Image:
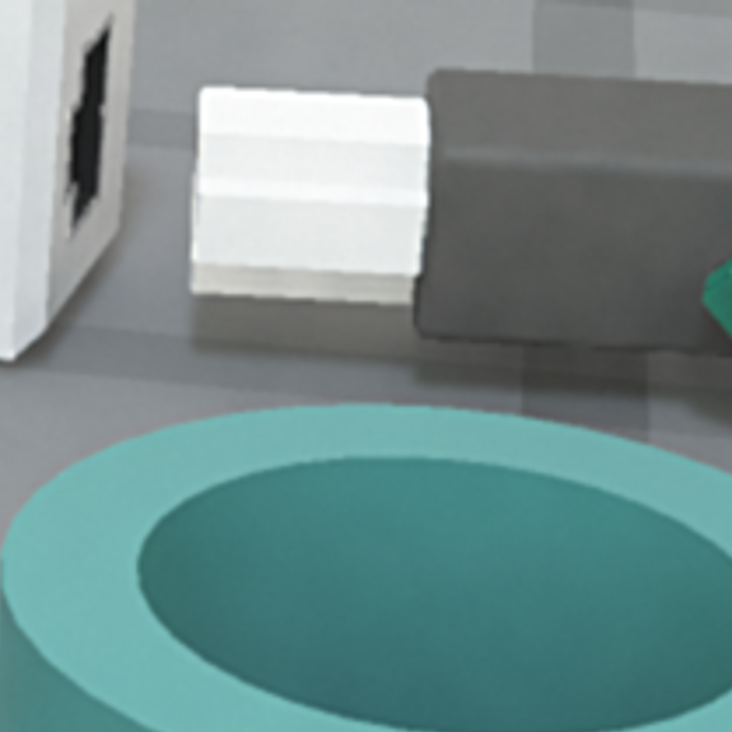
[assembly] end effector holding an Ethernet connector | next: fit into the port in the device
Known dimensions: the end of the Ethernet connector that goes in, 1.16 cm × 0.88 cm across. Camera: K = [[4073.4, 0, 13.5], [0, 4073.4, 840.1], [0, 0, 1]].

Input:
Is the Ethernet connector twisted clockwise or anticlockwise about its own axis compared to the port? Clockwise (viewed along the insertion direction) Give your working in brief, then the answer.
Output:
Across its tip, its midline runs from (189,268) to (201,109)
Matched to the port, that would run from (189,272) to (201,106)
So it's rolled about 6° anticlockwise
Answer: Anticlockwise

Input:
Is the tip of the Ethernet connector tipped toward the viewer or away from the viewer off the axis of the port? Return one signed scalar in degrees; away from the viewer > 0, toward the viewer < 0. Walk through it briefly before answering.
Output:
If it were straight, the Ethernet connector would be seen about 79° from end-on
It's seen about 91° from end-on
Its tail end leans 91 - 79 = 12° away from the viewer, so its tip points toward the viewer
Answer: -12

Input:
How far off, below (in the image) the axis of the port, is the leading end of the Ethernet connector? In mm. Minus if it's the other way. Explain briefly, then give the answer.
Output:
Tip at (195,190), port at (90,126)
Gap along the axis ≈ 7.9 mm
Pushed straight in, it lands at (79,172)
Its miss has a component of 47.3 px toward the bottom of the picture
Scale that way ≈ 15.18 px/mm
Offset = 47.3 / 15.18 = 3.1 mm
Answer: 3.1

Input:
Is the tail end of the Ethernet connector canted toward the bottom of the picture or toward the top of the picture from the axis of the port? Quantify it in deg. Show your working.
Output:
Tip at (195,190)
30 mm back along its center line: (647,215)
If it were straight, that would be at (644,258)
The difference has a component of 42.5 px toward the top of the picture
At about 15.48 px/mm, that's 42.5 / 15.48 = 2.7 mm
Its tail end leans asin(2.7 / 30) = 5° that way, so its tip points toward the bottom of the picture
Answer: Up, 5 deg
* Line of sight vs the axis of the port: 78 deg
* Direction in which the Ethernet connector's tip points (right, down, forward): [-1.00, -0.06, 0.01]
